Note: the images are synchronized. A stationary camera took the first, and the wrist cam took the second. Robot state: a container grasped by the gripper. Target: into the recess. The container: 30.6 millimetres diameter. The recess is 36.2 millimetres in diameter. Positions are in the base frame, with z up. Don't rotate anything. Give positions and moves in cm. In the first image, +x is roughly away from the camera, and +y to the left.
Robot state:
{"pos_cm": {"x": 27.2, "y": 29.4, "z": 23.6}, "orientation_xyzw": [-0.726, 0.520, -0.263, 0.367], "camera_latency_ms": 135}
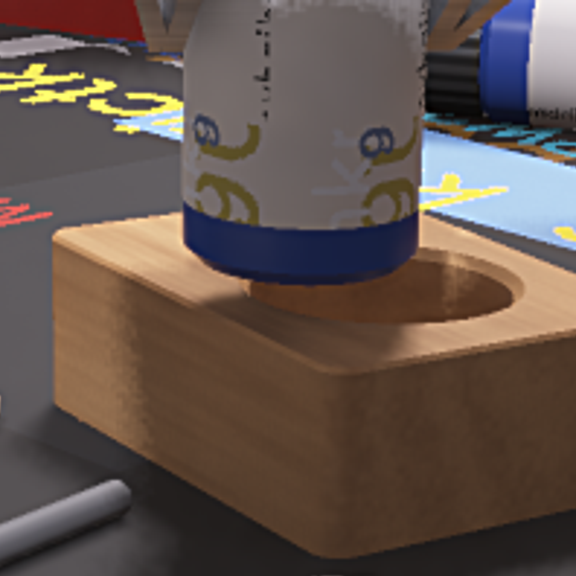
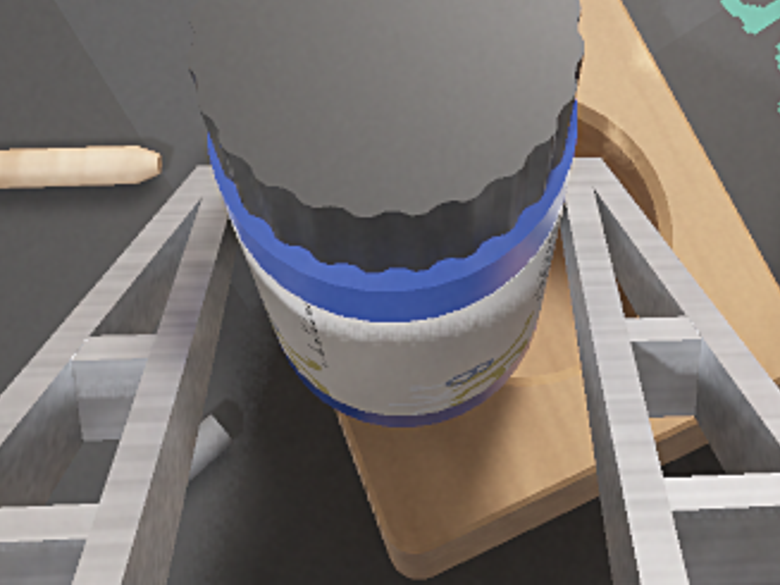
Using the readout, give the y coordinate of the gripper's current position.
29.4
